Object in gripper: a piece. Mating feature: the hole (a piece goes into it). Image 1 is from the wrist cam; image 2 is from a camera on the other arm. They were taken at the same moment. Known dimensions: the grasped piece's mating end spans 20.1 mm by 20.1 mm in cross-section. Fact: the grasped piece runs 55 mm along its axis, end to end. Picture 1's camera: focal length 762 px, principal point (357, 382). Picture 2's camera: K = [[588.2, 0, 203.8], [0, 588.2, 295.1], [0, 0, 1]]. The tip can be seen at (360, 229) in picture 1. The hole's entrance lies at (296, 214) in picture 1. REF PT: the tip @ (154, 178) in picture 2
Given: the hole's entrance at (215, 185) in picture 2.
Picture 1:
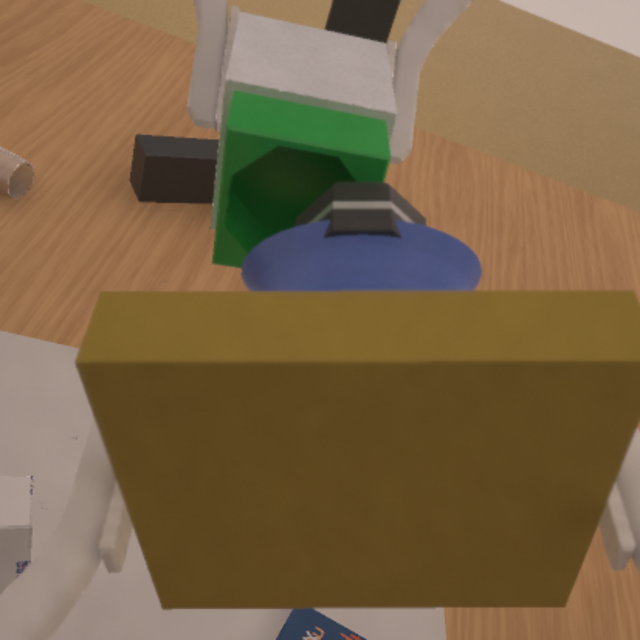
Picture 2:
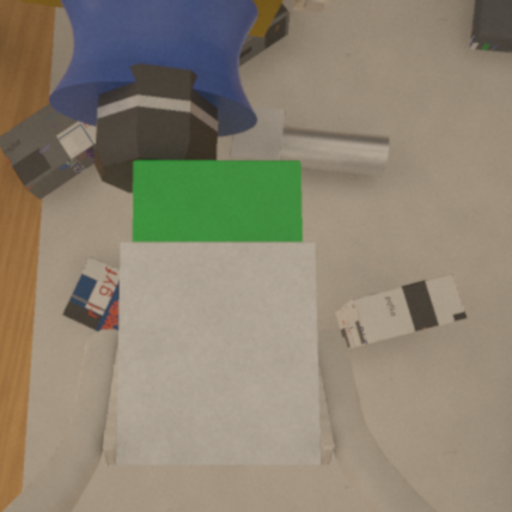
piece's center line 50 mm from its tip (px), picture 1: (366, 474)
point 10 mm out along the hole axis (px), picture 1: (295, 249)
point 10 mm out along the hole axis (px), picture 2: (215, 129)
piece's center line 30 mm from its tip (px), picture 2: (159, 18)
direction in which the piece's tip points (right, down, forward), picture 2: [-0.02, 0.99, -0.16]
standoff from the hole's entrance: 1.2 mm
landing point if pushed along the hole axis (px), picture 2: (154, 185)
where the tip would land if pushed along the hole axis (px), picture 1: (360, 225)

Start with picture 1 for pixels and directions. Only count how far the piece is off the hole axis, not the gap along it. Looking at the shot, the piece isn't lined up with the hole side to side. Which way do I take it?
Left

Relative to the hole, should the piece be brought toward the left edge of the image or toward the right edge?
It should be brought toward the left edge.

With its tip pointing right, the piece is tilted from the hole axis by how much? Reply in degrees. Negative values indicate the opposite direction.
1

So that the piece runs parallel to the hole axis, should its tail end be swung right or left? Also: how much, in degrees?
right, 1°

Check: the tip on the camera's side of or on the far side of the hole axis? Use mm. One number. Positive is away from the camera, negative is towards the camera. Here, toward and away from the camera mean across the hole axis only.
2.1

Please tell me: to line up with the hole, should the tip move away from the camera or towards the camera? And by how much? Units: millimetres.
towards, 2.1 mm

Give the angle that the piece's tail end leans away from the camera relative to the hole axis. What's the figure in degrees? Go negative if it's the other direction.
1

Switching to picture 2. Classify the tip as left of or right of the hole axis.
left

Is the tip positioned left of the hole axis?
yes

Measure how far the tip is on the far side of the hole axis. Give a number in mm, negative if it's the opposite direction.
0.4

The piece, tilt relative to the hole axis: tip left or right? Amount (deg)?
left, 1°
